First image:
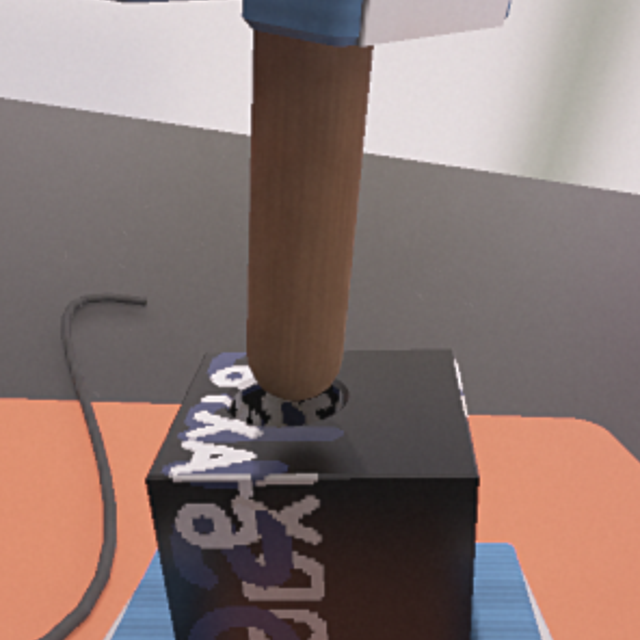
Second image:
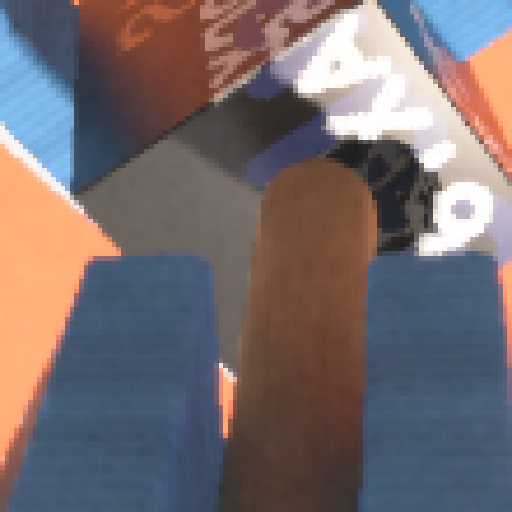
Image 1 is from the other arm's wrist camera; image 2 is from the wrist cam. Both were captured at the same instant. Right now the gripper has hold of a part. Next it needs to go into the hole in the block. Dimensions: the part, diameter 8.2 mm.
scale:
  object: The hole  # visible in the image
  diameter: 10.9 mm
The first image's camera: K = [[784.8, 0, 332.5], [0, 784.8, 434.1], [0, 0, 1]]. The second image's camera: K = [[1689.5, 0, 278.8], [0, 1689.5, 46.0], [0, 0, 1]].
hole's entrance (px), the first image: [286, 397]
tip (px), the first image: [292, 393]
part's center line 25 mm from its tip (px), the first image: [310, 87]
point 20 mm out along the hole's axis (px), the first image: [269, 179]
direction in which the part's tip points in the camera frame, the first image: [-0.08, 0.82, 0.57]
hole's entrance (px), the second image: [363, 207]
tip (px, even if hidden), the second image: [319, 189]
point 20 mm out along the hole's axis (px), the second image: [407, 359]
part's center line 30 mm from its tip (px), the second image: [299, 447]
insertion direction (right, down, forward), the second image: [-0.09, -0.39, 0.91]
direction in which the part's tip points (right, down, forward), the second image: [0.06, -0.40, 0.91]
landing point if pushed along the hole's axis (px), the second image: [315, 172]
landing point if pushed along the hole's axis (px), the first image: [294, 420]
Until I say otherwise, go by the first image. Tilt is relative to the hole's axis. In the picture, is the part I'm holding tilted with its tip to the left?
Yes
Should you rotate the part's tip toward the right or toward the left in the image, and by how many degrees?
Toward the right, 7°
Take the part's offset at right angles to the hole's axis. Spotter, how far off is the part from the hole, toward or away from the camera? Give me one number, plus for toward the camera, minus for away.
+5 mm
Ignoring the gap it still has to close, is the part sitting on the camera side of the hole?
Yes
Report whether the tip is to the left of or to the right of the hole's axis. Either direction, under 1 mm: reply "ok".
ok
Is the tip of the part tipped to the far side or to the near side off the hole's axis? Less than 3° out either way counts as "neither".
far side
